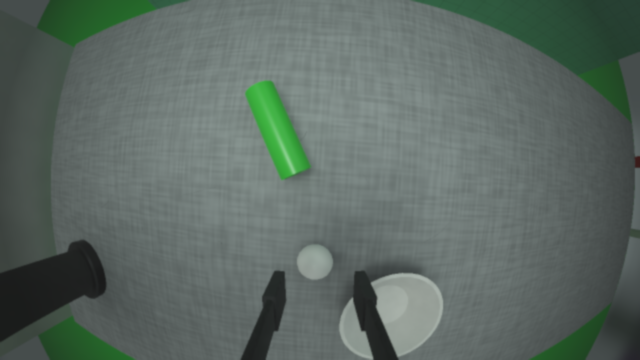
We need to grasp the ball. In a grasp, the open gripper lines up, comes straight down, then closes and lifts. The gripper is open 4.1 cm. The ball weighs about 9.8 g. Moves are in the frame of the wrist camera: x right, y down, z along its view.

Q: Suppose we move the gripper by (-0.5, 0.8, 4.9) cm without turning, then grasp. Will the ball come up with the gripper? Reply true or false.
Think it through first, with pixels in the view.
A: Open fingertips: (288, 268) and (338, 269)
Their height above the table: 3.4 cm
Way in: clear.
Between the pads: nothing. They close 0.3 cm short of it.
Answer: false
